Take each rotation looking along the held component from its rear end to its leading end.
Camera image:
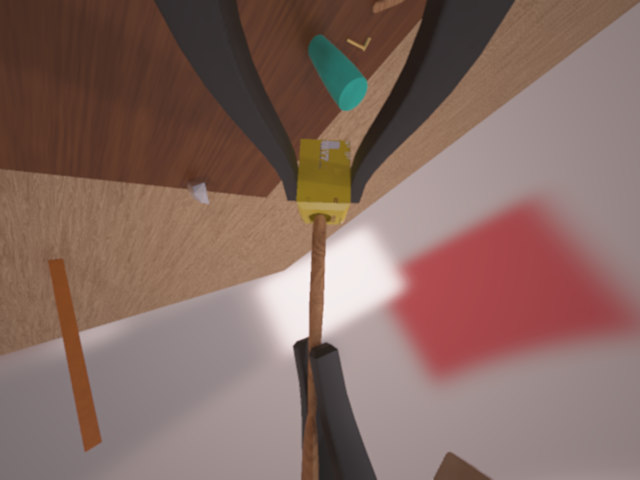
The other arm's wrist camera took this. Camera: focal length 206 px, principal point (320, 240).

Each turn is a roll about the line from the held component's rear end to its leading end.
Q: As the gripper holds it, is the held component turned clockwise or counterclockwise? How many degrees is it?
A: counterclockwise, 22°

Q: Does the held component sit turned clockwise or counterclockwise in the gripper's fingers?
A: counterclockwise

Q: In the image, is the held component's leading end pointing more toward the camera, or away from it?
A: away
